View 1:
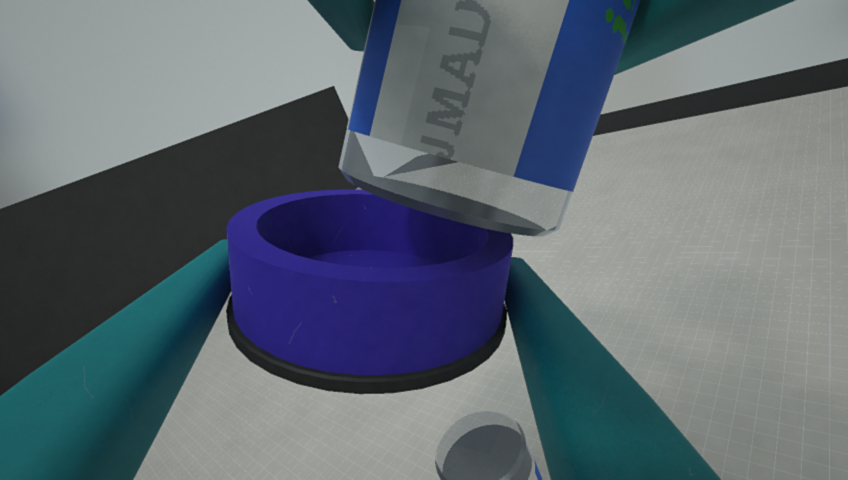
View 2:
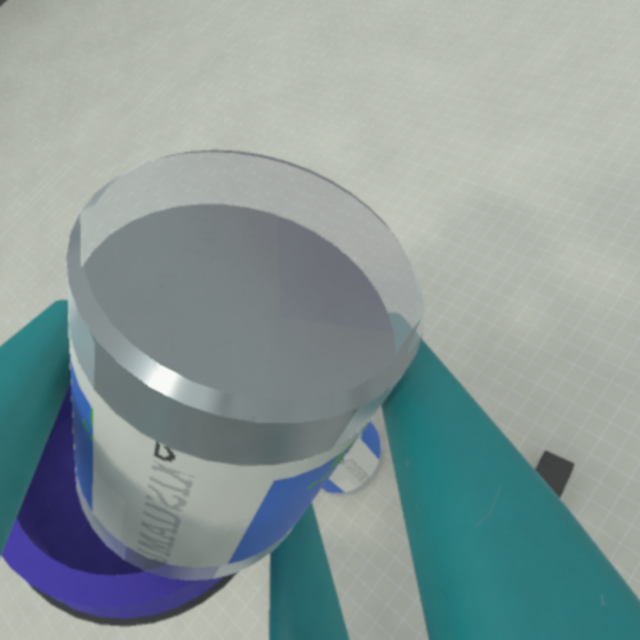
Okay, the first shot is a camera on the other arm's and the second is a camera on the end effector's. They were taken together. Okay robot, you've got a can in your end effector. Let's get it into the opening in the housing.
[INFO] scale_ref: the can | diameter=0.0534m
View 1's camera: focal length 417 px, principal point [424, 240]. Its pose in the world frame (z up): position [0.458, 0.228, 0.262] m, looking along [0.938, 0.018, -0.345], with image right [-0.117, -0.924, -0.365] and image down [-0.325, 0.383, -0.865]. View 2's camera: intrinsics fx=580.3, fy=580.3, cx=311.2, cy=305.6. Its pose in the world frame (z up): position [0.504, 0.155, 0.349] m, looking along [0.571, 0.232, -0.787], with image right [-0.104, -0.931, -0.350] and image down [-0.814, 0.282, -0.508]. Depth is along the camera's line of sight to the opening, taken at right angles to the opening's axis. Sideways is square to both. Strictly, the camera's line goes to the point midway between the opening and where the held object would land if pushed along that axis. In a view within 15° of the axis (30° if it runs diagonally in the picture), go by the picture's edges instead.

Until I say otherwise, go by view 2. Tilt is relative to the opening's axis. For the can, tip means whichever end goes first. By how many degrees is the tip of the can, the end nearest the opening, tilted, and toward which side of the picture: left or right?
12° to the left

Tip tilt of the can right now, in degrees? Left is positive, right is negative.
+12°

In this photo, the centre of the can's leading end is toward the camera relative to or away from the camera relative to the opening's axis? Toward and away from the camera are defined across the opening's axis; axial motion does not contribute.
Toward

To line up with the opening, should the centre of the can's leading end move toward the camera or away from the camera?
Away

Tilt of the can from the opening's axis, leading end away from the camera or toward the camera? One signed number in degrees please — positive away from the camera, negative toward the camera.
-2
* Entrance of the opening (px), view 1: [376, 222]
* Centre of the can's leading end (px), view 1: [447, 202]
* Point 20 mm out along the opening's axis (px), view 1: [380, 143]
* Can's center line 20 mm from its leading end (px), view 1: [470, 119]
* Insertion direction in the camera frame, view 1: [-0.08, 0.94, 0.34]
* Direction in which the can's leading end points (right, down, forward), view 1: [-0.26, 0.94, 0.22]
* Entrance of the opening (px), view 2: [132, 449]
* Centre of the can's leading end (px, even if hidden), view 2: [198, 461]
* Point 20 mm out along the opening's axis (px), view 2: [118, 416]
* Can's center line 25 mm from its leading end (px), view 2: [214, 407]
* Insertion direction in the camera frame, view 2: [-0.10, 0.56, 0.82]
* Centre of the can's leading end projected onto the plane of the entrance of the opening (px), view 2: [200, 472]
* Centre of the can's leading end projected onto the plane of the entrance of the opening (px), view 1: [443, 233]

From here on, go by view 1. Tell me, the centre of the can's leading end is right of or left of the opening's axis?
Right
